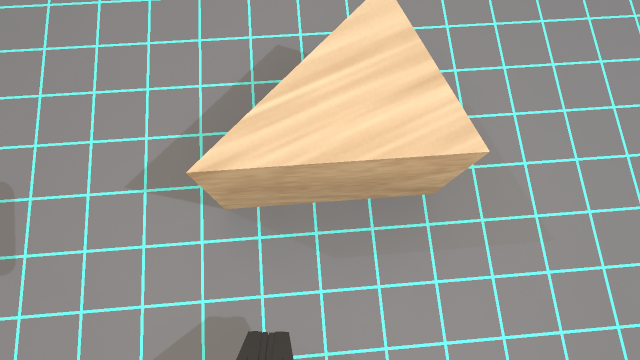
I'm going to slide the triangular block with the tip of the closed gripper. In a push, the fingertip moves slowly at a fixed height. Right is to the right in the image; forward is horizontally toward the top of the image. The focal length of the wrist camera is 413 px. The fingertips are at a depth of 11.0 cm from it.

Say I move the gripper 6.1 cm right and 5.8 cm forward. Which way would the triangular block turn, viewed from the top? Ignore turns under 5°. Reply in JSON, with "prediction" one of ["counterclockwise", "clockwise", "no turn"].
{"prediction": "counterclockwise"}

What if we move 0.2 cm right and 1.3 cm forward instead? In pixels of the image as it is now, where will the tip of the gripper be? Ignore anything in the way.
(277, 291)

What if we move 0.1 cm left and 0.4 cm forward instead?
(265, 327)
